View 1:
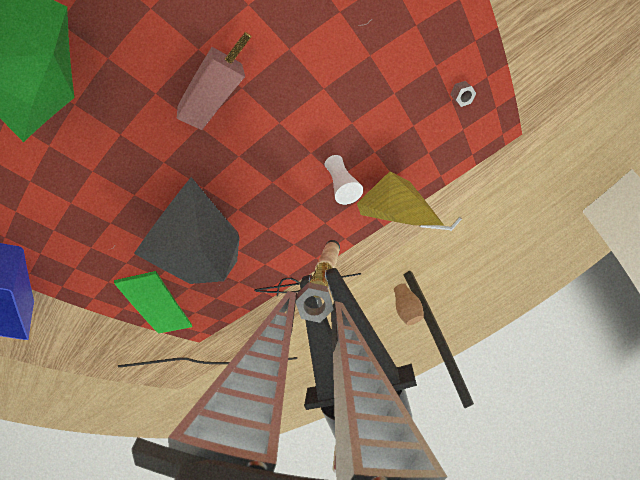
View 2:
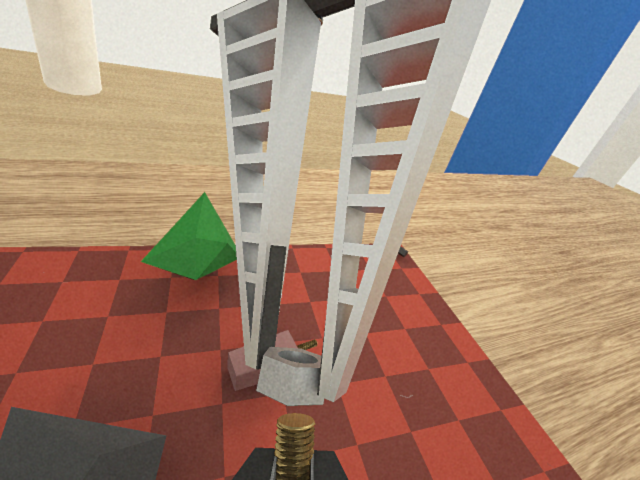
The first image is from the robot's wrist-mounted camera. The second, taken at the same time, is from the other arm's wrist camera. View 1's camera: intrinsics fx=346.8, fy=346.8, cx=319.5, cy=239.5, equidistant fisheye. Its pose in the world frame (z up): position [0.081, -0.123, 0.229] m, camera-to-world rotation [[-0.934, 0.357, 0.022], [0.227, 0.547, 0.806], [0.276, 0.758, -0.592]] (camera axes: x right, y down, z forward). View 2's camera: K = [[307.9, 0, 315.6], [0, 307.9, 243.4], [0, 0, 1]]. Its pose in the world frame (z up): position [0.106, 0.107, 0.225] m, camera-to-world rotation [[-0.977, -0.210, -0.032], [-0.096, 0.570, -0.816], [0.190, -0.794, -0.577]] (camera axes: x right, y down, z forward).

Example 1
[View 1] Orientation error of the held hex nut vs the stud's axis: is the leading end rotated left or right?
Left

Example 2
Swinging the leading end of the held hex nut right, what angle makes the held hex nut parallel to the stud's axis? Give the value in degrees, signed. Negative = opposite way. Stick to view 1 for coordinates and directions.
+8.4

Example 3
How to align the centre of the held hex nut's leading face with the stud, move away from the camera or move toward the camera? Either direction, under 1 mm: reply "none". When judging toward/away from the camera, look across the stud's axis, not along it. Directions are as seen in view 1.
Toward

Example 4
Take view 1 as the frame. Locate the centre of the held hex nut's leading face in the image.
(314, 299)

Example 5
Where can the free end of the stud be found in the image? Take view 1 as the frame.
(317, 288)

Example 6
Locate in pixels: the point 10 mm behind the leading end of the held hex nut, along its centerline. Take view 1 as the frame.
(314, 305)

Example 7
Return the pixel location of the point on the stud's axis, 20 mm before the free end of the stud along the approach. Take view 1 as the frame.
(313, 300)

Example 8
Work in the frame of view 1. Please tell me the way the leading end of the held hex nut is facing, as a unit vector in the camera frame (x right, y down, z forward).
[-0.04, -0.21, 0.98]

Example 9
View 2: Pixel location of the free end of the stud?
(296, 419)

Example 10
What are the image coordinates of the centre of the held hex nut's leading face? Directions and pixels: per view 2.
(291, 391)

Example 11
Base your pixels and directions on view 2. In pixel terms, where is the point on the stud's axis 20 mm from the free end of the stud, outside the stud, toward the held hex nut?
(300, 351)

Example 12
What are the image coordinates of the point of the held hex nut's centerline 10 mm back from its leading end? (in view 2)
(297, 357)

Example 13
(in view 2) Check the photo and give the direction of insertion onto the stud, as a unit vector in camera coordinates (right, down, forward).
[-0.05, 0.98, -0.17]

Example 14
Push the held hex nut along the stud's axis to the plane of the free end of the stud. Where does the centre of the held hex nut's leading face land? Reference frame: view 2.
(289, 423)

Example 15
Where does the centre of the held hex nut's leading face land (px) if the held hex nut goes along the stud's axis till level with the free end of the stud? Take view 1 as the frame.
(316, 293)
